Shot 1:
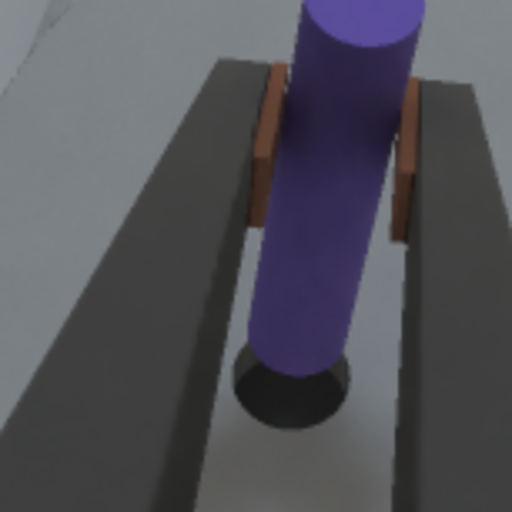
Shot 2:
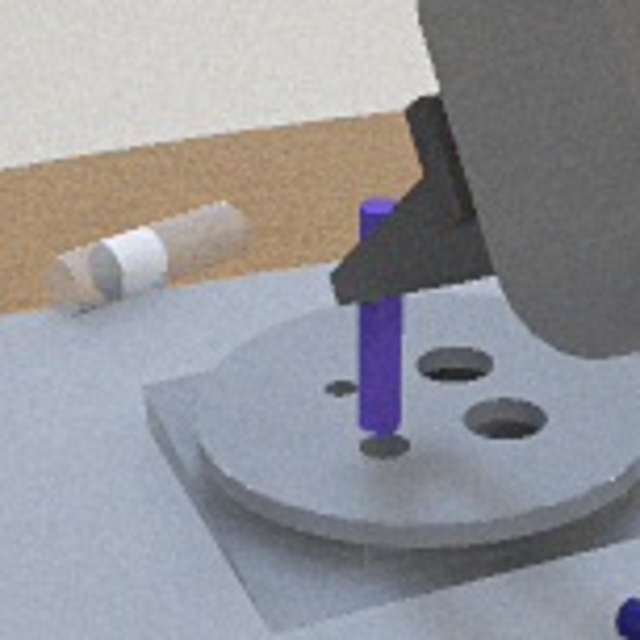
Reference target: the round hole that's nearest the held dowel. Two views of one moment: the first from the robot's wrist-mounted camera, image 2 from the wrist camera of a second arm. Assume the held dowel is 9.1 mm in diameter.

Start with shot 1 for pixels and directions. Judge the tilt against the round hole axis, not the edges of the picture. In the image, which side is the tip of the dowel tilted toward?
Left

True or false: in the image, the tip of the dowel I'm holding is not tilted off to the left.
False

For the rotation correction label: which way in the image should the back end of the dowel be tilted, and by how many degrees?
Left, 3°

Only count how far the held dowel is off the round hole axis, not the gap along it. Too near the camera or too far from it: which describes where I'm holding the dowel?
Too far from it.
